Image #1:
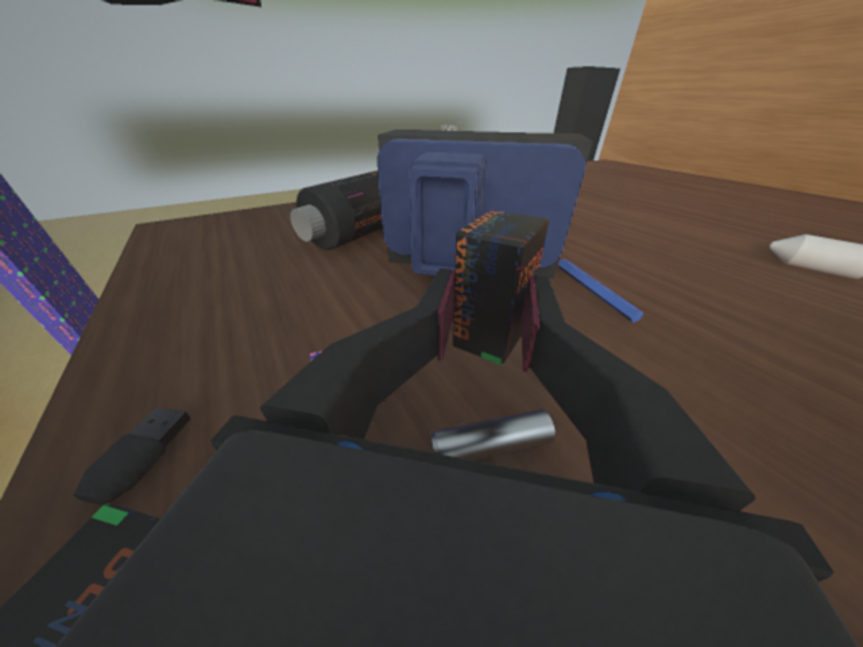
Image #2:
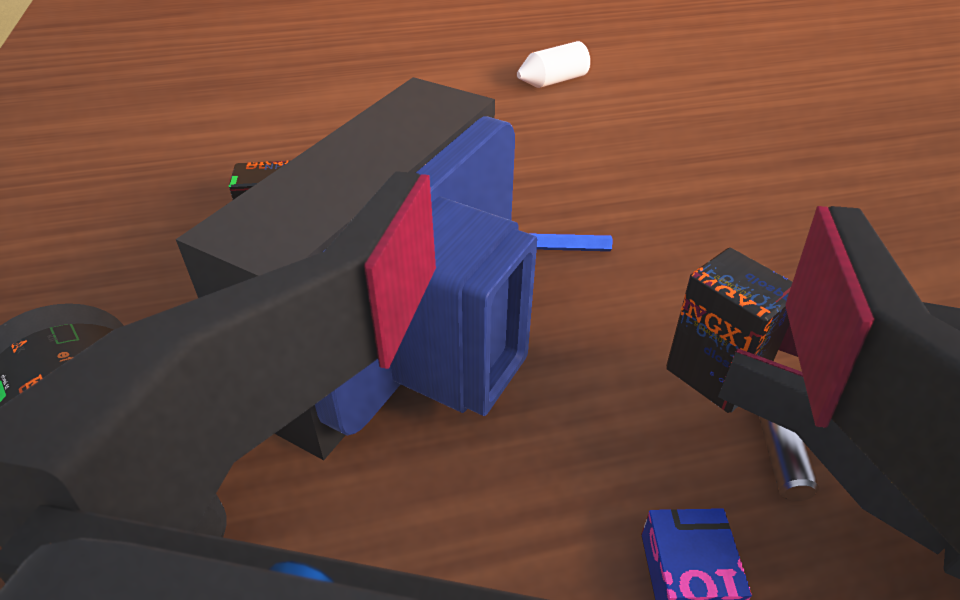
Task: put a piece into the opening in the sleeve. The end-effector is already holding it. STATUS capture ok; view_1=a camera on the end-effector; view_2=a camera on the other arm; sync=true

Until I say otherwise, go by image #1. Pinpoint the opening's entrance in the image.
(440,228)
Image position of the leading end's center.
(510,273)
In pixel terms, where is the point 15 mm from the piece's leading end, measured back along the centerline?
(493,291)
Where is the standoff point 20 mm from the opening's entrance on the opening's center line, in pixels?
(432,243)
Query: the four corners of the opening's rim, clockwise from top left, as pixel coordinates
(419,180), (465,182), (459,270), (420,266)
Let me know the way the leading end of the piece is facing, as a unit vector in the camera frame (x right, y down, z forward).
[0.53, -0.50, 0.68]
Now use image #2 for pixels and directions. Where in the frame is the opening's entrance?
(510,330)
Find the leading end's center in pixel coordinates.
(695,309)
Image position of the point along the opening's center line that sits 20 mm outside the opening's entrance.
(569,354)
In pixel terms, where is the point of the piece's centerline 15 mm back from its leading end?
(736,336)
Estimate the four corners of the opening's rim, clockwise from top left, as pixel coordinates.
(529,256), (522,355), (491,398), (495,298)
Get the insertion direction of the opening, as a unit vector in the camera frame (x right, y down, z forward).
[-0.87, -0.34, 0.36]
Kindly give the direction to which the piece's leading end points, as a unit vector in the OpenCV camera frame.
[-0.65, -0.52, 0.56]
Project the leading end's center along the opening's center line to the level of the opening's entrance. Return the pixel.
(557,261)
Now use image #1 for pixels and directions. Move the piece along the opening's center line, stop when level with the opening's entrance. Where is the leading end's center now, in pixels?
(510,227)
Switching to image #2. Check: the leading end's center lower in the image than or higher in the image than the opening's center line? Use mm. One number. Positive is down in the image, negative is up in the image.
-26.4
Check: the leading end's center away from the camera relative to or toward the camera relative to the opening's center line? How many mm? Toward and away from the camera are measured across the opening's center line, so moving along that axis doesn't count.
Away, 22.0 mm
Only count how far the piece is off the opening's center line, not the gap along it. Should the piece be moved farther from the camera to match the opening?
No
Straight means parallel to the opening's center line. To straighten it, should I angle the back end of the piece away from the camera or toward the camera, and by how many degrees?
Away from the camera, 15 degrees
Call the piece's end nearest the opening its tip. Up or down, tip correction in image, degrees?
Down 14°
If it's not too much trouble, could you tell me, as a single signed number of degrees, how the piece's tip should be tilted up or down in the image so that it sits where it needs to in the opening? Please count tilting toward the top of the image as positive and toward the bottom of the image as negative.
-14°
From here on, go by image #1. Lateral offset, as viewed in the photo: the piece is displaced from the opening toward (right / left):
Right
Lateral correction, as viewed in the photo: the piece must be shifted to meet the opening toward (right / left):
Left
